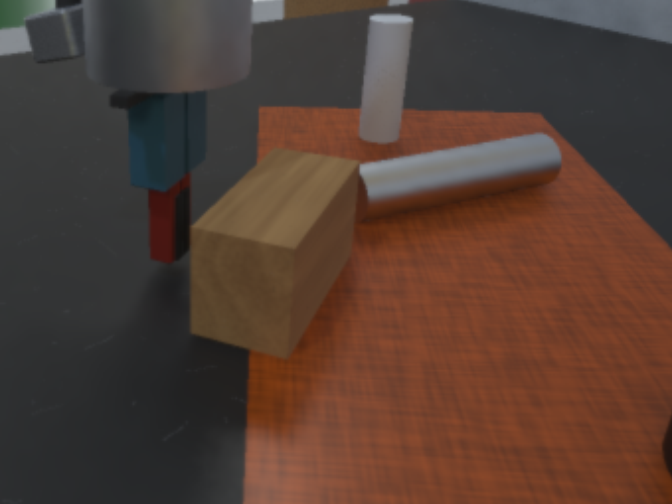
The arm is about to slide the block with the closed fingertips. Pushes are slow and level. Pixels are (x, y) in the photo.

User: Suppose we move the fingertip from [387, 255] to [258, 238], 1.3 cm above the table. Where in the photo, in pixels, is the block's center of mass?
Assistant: [280, 242]

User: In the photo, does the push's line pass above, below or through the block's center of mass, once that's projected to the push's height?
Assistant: Above it

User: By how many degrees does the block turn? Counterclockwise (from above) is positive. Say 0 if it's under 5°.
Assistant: 42
